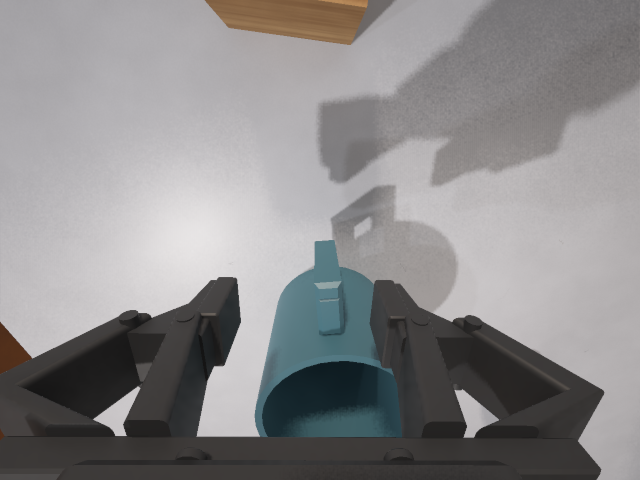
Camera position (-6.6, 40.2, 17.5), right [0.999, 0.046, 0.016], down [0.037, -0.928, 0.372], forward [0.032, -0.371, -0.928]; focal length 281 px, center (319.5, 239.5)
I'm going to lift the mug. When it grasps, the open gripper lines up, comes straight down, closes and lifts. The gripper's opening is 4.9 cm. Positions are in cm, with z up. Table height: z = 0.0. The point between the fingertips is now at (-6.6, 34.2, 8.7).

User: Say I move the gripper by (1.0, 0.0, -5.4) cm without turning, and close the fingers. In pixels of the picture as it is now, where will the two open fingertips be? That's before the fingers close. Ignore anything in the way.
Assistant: (282, 245) and (371, 247)

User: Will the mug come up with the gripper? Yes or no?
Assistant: Yes

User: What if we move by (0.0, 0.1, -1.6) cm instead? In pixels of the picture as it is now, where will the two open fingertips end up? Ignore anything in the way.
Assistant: (248, 277) and (365, 279)

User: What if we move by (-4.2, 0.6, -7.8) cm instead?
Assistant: (202, 218) and (282, 220)

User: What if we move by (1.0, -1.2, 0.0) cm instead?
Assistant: (268, 328) and (394, 329)

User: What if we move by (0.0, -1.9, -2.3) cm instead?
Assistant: (254, 307) and (358, 309)
